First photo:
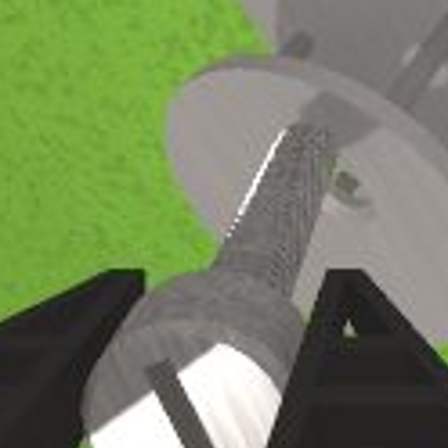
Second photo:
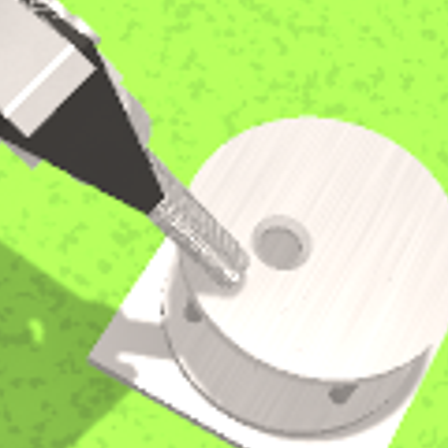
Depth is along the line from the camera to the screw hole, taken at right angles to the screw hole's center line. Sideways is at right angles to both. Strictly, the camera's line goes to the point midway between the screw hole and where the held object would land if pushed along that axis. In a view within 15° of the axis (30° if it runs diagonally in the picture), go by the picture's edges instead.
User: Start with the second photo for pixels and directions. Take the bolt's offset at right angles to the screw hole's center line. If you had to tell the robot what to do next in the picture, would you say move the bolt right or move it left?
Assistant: I'd say move it right.

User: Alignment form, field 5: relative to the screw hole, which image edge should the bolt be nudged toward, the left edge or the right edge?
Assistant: Right edge

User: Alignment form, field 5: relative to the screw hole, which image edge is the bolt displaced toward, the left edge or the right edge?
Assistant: Left edge

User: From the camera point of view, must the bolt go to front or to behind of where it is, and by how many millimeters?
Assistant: To behind, 13 mm

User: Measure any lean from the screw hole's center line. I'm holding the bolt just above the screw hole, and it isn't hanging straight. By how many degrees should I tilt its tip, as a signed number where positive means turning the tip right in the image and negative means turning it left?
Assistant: -34°

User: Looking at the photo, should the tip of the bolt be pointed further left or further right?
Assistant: It should be pointed further left.
